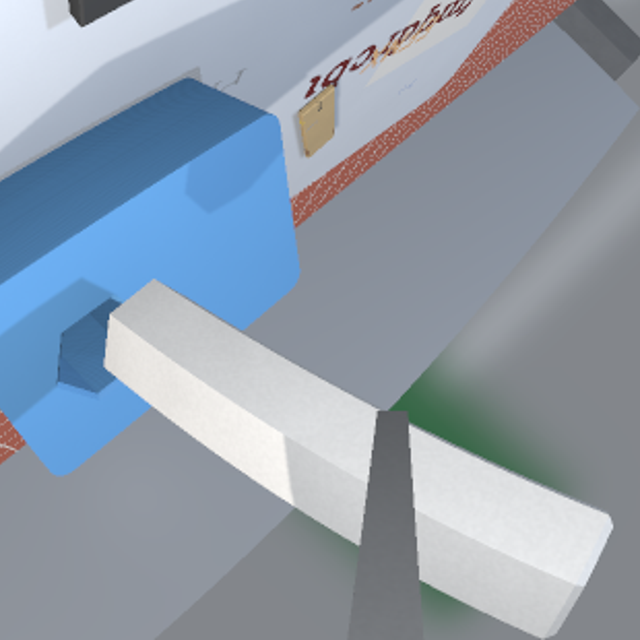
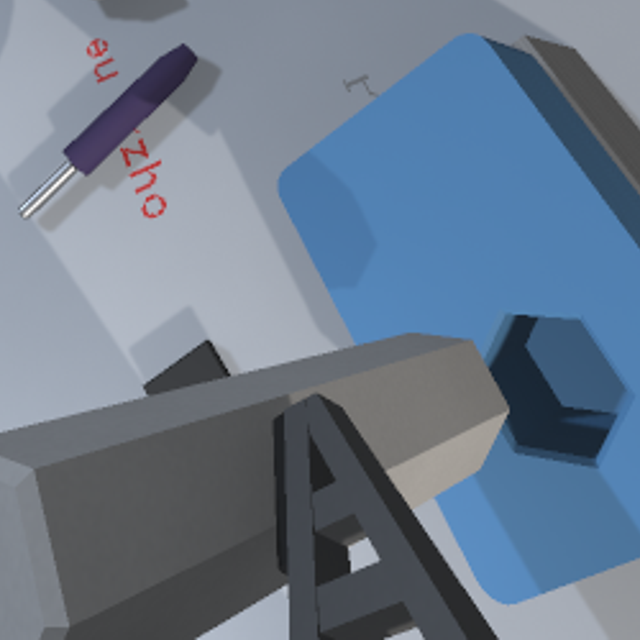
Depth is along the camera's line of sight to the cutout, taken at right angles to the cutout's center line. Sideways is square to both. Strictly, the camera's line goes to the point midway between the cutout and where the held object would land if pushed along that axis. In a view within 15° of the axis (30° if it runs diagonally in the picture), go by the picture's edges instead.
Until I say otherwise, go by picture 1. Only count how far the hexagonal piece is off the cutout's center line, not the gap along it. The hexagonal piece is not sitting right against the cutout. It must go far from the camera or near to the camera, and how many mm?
Far from the camera, by 9.5 mm.
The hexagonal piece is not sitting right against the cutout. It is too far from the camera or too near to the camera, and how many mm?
Too near to the camera, by 9.5 mm.
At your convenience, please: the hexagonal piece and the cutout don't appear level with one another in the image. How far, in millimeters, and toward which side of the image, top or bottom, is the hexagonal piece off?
Toward the top, 8.4 mm
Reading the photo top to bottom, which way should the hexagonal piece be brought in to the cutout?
Toward the bottom
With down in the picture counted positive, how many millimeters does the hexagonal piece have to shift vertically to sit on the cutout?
8.4 mm
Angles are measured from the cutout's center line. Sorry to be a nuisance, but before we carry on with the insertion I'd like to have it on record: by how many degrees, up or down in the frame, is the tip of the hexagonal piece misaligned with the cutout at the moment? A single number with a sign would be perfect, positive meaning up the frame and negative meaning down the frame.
-4°
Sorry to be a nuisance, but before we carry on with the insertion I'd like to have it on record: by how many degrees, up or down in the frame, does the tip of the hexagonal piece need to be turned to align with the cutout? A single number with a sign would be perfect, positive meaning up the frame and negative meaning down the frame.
+4°
